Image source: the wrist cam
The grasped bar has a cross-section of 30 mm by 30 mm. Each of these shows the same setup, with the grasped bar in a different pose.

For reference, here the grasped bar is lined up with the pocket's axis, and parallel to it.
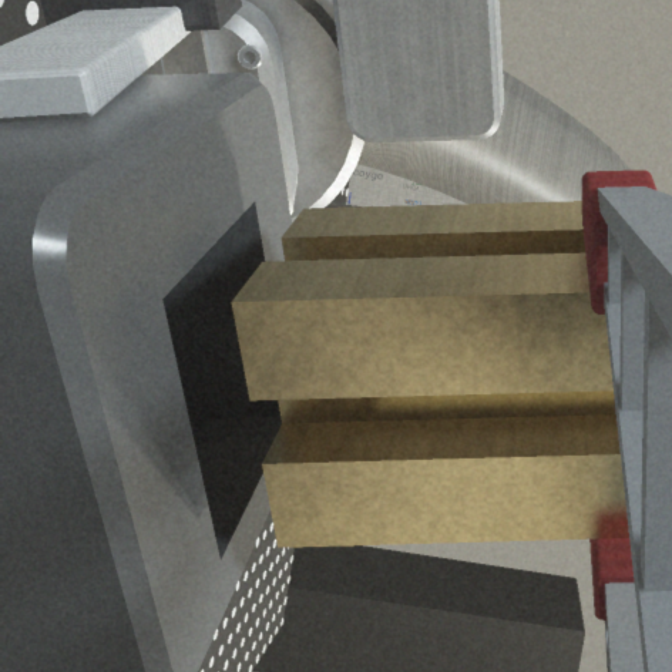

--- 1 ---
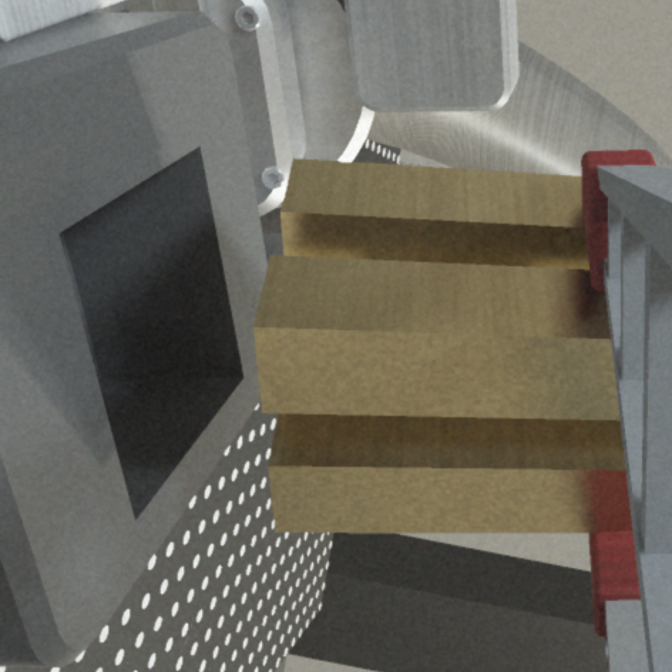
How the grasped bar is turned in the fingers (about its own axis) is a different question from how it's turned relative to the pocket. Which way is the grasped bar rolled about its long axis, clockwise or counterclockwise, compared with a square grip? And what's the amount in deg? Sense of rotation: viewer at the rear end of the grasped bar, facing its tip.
16 degrees counterclockwise
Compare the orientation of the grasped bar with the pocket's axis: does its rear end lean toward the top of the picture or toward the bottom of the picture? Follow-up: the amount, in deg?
2 degrees down
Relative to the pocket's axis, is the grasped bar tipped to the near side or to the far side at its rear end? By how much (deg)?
12 degrees to the far side
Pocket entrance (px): (170, 319)
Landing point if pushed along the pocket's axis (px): (174, 342)

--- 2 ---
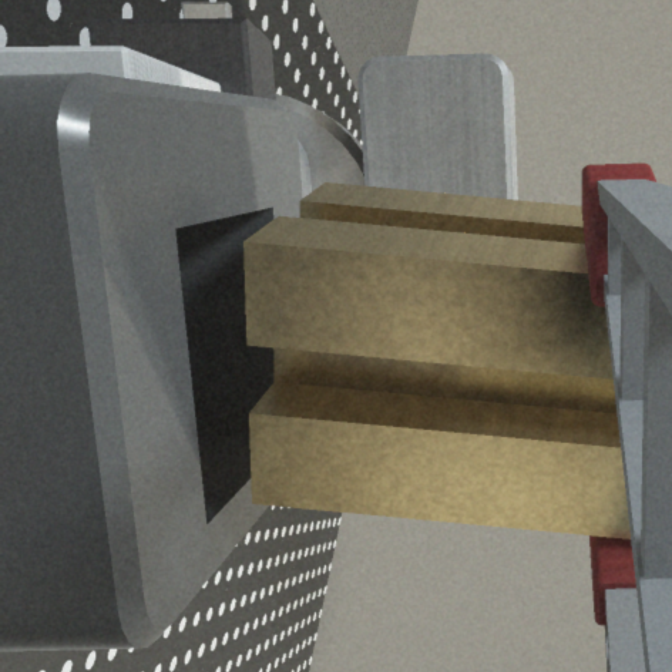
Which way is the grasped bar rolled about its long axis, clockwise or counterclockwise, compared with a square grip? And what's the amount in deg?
5 degrees clockwise
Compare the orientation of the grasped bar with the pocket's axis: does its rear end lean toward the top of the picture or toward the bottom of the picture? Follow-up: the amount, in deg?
7 degrees down
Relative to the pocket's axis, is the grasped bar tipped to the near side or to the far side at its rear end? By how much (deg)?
1 degree to the far side
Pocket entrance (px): (243, 348)
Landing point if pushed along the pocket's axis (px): (241, 331)

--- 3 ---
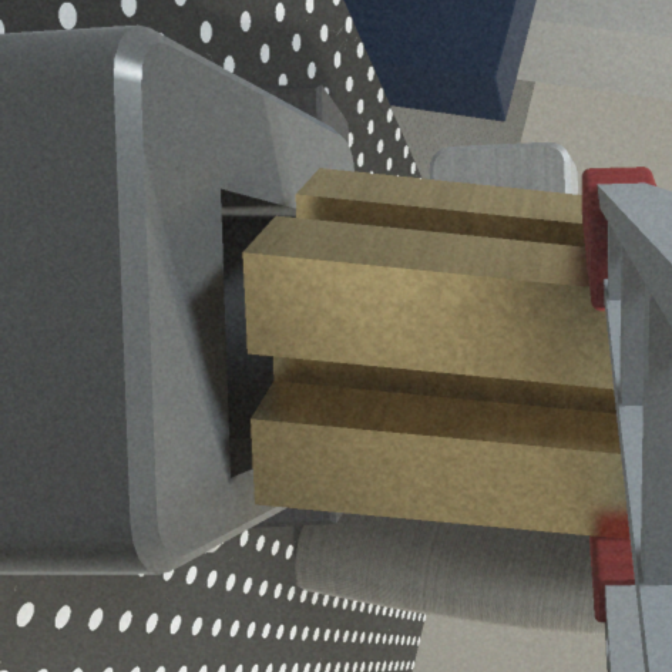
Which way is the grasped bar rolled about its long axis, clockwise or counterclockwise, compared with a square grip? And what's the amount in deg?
0 degrees
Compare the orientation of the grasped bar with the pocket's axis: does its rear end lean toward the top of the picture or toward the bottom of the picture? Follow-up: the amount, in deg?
7 degrees down
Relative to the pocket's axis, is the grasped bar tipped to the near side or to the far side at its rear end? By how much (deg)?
8 degrees to the far side
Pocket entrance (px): (283, 329)
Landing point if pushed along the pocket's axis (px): (259, 326)
